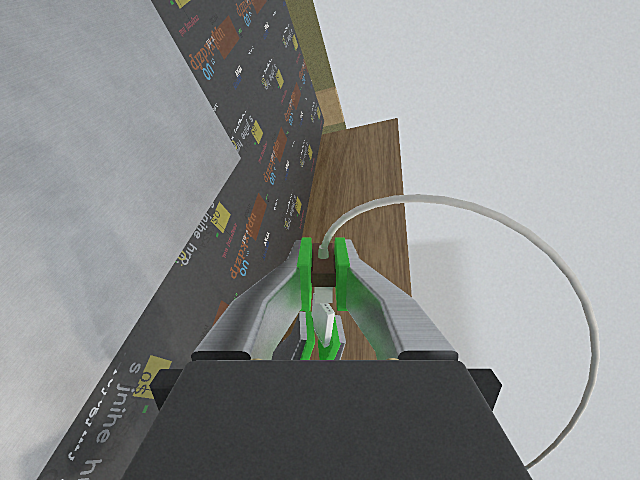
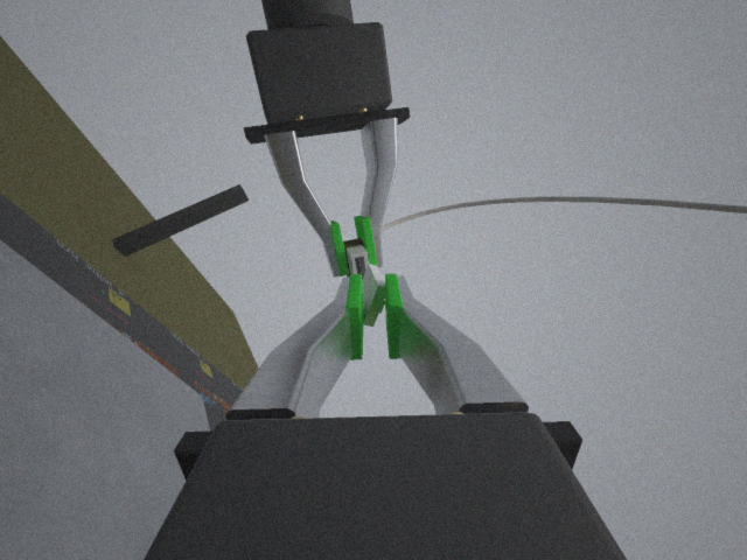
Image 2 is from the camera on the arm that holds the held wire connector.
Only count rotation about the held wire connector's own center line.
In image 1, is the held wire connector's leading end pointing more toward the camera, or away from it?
Toward

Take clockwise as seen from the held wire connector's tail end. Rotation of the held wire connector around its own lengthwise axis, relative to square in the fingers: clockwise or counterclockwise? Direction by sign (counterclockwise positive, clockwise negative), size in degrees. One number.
-21

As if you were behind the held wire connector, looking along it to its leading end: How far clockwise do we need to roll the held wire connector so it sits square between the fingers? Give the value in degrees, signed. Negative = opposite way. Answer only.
-21

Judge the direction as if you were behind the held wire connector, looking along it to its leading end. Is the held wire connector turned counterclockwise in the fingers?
No
